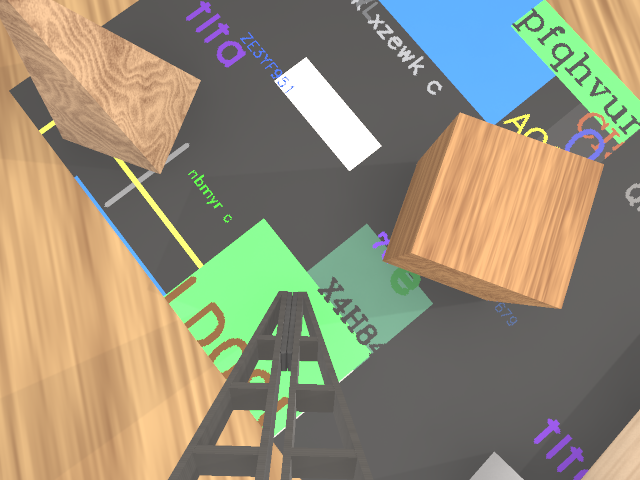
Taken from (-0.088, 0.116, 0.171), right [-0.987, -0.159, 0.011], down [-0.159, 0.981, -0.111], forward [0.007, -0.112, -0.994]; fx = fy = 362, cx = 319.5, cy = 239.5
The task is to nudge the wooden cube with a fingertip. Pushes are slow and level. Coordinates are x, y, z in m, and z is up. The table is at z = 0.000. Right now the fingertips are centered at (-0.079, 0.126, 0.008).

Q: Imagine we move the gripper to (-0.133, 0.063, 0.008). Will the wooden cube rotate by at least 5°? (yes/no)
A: yes

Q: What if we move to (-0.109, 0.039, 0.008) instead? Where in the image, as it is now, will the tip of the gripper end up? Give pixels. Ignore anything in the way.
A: (386, 125)
